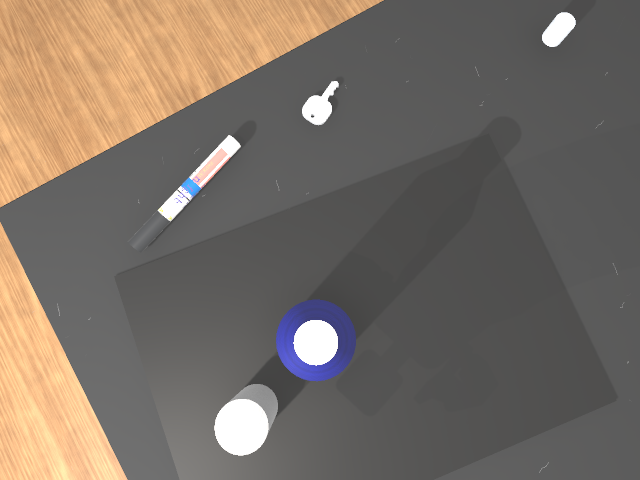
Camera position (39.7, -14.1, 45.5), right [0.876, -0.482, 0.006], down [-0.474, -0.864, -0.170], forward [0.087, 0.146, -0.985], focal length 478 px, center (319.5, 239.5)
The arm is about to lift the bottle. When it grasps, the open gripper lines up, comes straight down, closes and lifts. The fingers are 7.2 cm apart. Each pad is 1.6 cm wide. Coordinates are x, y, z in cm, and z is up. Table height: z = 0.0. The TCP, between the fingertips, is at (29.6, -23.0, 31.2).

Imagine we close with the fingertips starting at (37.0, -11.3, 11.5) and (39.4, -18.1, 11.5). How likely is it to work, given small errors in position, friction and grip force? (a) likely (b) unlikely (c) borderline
a
